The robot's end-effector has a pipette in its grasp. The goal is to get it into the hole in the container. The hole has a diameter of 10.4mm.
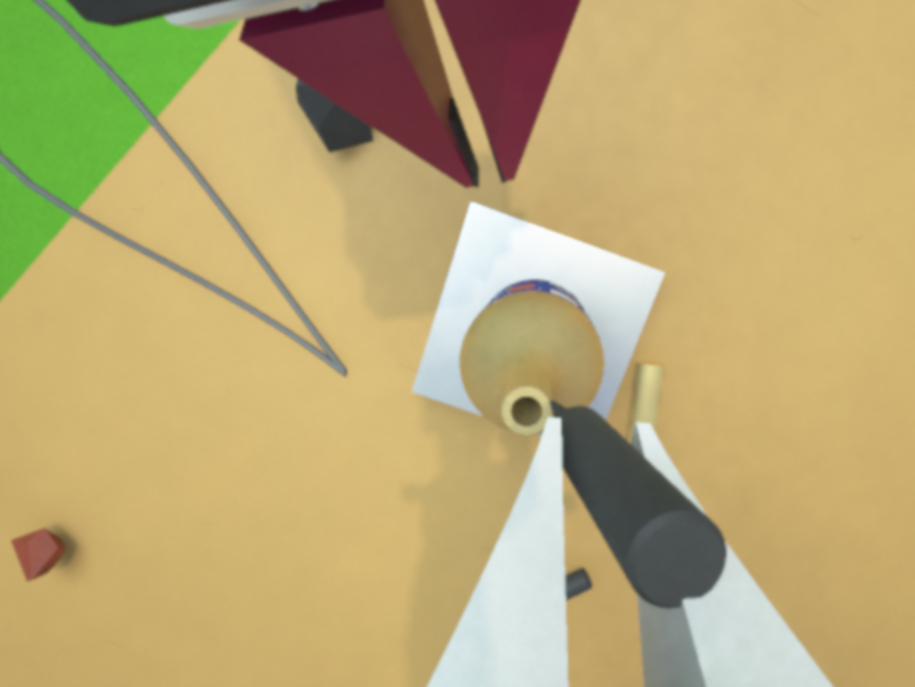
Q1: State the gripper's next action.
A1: Swing the pipette's rear end 10° left and 3° to the far side, pivoting on its tip. Move the pipette 8.0 mm left and 5.1 mm to the far side. Then slide it straight in.
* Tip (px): (552, 402)
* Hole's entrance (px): (526, 411)
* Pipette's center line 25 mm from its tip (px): (569, 424)
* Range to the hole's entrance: 18.2 cm
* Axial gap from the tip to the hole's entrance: 6.3 mm
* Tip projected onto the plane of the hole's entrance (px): (551, 397)
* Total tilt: 10°
